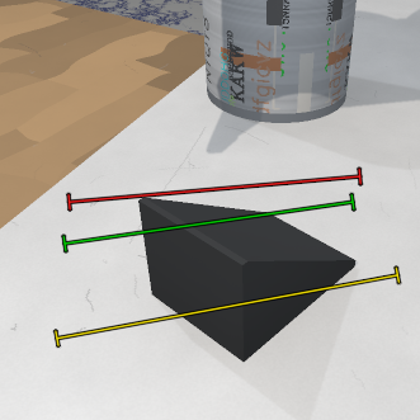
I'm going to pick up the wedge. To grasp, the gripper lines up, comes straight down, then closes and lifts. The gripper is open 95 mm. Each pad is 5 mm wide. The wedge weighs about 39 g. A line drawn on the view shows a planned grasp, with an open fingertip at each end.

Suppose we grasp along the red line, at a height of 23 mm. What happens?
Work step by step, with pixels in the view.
Open fingertips: (69, 202) and (359, 176)
Way in: clear.
Between the pads: nothing. They close 6 mm to the side of it.
Answer: The fingers miss it, and close on air.
